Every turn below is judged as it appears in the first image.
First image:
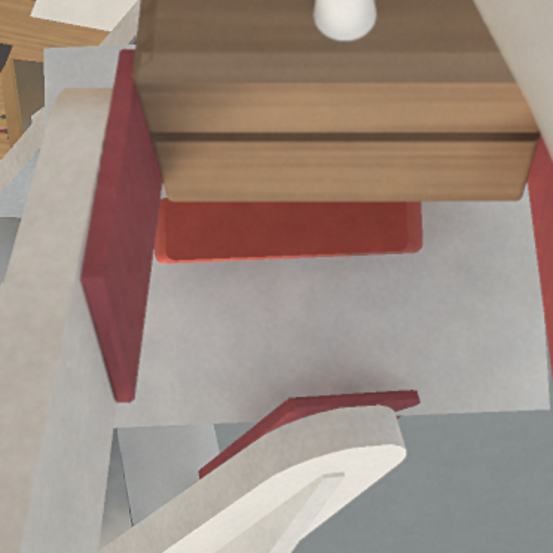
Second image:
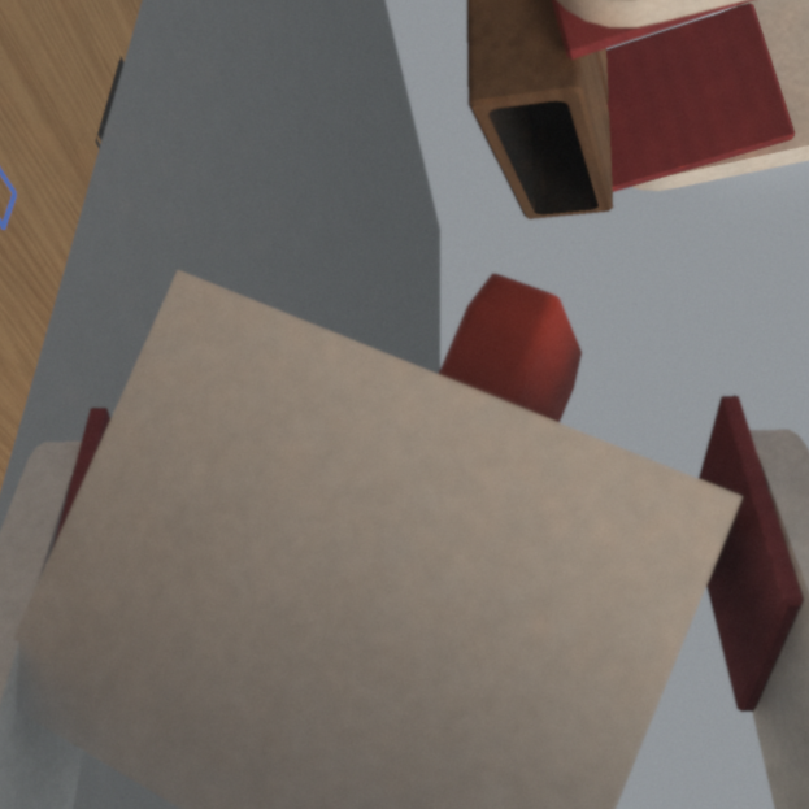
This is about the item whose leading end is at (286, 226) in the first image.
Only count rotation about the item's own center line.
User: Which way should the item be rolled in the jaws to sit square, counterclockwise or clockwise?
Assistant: counterclockwise
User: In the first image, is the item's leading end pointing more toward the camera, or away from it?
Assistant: toward
